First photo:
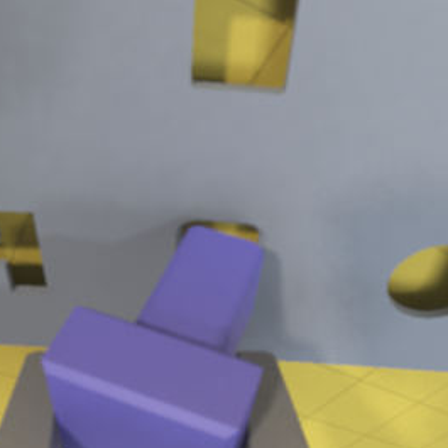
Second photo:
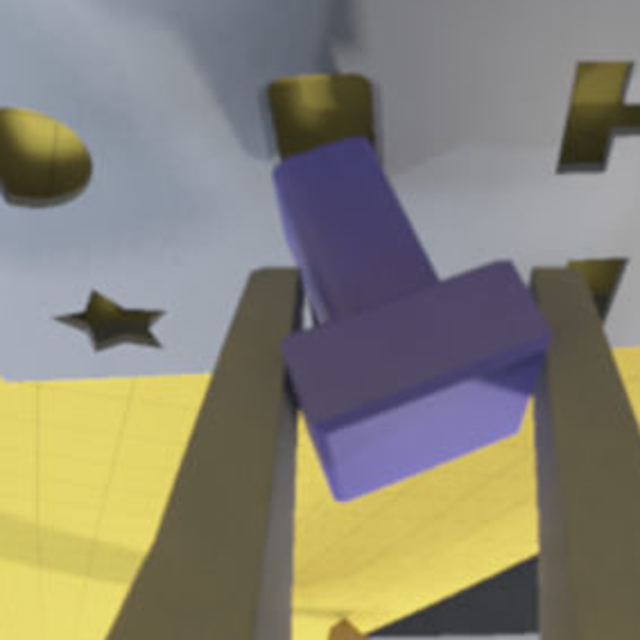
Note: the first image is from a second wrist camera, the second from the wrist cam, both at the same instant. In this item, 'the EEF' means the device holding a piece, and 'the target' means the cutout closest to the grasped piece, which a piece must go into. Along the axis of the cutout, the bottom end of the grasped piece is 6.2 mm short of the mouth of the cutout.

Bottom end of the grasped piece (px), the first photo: (221, 274)
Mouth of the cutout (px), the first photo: (217, 264)
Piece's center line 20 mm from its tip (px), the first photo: (173, 370)
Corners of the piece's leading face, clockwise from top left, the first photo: (187, 222), (266, 245), (250, 321), (182, 299)
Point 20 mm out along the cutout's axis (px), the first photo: (217, 362)
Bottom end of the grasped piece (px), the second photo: (325, 193)
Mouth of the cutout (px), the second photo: (323, 132)
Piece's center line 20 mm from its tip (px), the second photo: (387, 328)
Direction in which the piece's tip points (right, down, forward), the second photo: [-0.39, -0.80, 0.46]
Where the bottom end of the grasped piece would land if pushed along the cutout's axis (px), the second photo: (325, 155)
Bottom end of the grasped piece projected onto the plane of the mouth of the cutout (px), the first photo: (220, 246)

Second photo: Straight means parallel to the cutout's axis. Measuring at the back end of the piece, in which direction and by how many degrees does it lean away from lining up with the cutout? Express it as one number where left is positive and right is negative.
-19°

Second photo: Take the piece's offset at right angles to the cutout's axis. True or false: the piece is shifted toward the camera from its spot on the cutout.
False

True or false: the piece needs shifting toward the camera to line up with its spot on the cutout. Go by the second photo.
True

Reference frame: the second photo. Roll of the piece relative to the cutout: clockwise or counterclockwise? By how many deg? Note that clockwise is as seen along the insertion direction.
0°

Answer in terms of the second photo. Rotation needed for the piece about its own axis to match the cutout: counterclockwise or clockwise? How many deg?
0°

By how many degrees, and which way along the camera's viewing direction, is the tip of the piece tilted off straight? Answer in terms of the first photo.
4° away from the camera
